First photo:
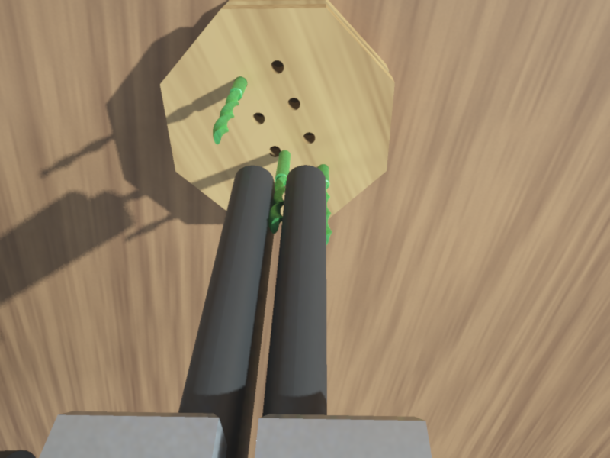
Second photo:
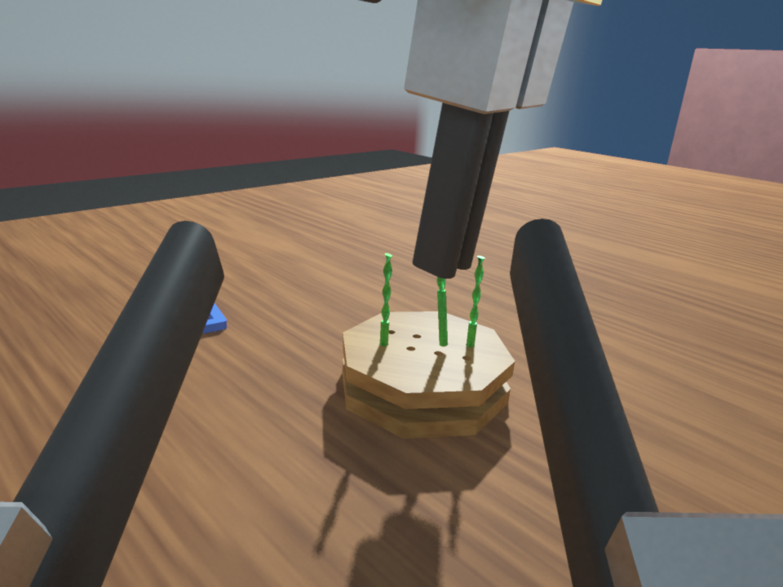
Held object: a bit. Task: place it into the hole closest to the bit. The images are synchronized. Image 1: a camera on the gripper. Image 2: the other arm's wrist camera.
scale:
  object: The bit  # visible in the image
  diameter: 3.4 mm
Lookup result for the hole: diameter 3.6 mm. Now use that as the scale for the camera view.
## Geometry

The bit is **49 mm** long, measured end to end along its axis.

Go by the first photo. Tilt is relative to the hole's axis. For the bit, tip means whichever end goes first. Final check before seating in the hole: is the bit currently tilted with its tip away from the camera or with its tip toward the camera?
It is tilted with its tip 9° away from the camera.
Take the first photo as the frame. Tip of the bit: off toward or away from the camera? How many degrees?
Away, 9°
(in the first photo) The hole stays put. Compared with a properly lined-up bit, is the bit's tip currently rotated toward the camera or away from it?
The tip is rotated 9° away from the camera.
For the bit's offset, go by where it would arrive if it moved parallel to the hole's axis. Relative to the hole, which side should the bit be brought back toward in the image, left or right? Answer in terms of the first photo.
Left
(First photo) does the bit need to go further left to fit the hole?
yes
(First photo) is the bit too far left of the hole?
no
